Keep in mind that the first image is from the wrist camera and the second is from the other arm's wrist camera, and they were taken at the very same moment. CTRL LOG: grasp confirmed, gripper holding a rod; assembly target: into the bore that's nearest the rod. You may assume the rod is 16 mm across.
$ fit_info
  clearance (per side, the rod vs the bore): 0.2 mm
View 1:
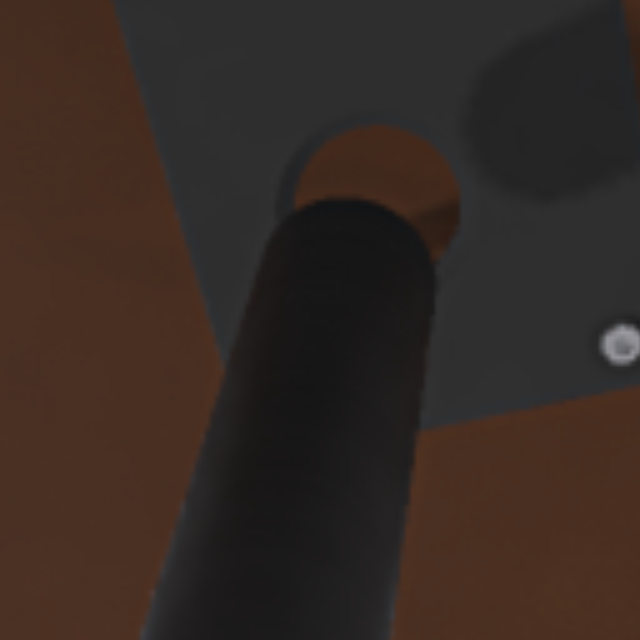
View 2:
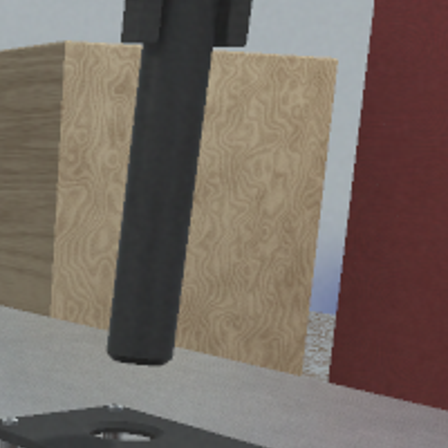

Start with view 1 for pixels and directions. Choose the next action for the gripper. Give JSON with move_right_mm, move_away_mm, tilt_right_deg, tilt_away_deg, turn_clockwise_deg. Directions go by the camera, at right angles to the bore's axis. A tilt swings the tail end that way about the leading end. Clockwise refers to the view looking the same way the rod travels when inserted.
{"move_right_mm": 2.5, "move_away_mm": 0.3, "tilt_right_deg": 4, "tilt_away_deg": -3, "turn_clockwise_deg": 0}
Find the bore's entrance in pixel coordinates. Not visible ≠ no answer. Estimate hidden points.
(378, 213)
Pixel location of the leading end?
(349, 274)
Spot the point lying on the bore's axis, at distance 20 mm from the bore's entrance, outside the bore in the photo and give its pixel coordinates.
(377, 290)
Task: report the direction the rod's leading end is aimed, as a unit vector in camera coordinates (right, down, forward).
[0.05, -0.59, 0.81]
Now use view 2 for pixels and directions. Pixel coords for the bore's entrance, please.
(123, 430)
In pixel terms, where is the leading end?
(138, 362)
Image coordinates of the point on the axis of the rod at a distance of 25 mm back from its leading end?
(151, 259)
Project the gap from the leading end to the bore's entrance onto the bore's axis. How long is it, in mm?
17 mm
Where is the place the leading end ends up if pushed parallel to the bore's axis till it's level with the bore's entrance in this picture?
(133, 430)
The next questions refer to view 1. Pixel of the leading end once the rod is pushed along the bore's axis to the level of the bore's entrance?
(352, 209)
